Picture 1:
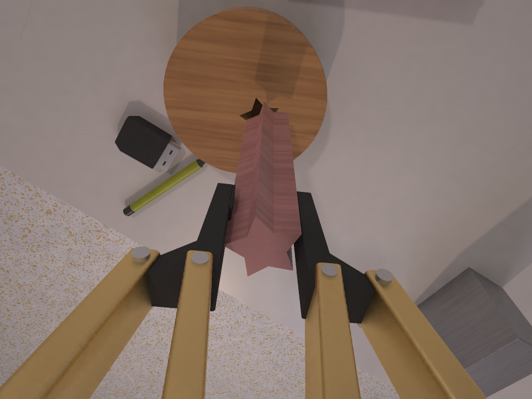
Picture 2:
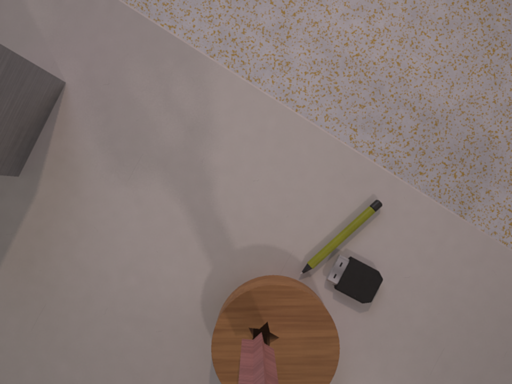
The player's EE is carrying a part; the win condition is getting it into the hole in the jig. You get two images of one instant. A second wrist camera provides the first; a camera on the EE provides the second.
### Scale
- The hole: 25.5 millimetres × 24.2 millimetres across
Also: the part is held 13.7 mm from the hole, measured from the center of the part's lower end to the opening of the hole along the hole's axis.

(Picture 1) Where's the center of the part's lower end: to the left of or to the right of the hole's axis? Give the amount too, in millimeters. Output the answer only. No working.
right, 5.1 mm
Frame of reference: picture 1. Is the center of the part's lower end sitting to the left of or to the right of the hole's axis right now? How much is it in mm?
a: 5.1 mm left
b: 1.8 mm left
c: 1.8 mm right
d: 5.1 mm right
d
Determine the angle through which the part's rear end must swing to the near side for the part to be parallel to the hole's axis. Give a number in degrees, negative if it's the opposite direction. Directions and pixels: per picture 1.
0
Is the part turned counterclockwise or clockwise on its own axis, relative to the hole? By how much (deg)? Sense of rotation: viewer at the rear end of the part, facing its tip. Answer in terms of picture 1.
0 degrees
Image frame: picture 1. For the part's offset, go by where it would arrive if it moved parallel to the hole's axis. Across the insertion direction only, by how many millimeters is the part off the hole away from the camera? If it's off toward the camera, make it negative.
-2.1 mm
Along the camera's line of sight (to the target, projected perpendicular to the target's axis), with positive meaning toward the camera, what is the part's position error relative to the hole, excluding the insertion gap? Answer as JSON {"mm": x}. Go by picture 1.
{"mm": 2.1}
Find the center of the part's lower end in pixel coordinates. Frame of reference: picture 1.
[268, 122]
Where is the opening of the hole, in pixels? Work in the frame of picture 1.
[260, 118]
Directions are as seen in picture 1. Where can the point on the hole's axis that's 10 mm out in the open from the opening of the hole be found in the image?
[259, 123]
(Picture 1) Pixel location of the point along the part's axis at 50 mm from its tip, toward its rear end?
[267, 158]
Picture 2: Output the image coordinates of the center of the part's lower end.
[256, 349]
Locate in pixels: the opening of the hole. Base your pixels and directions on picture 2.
[262, 337]
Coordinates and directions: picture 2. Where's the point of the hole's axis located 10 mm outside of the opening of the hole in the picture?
[262, 343]
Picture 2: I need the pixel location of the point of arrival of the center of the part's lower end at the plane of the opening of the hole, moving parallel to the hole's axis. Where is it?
[256, 340]
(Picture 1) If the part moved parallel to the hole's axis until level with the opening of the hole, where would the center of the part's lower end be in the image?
[268, 115]
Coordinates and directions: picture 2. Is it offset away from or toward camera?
Away
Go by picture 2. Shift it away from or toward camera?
Toward
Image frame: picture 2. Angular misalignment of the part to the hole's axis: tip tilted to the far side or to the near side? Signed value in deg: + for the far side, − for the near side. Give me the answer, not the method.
0
